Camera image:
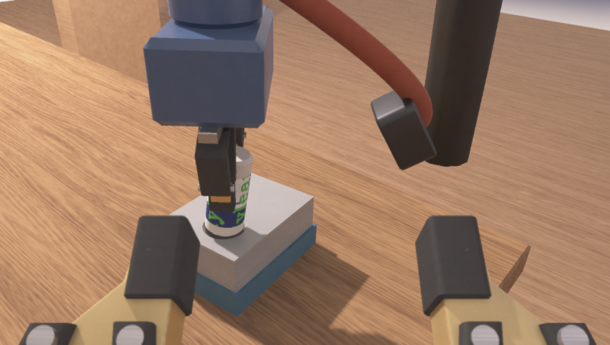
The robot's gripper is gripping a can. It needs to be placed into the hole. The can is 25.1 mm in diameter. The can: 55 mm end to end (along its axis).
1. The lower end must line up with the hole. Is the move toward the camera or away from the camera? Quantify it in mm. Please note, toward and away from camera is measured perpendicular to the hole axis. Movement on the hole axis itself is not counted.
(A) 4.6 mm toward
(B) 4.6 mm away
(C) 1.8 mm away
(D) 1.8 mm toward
B
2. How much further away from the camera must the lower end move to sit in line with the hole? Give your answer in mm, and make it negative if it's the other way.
4.6
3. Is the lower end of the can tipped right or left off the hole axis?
Left
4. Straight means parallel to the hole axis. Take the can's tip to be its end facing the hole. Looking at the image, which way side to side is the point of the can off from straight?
Left
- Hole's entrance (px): (224, 225)
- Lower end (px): (224, 226)
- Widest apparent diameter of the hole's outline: 40 px
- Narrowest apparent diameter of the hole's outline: 23 px
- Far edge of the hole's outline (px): (224, 214)
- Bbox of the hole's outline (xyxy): [204, 214, 244, 237]
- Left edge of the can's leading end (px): (207, 225)
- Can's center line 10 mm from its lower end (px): (225, 214)
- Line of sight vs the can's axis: 54°
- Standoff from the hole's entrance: 2.7 mm
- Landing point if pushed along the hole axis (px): (224, 229)
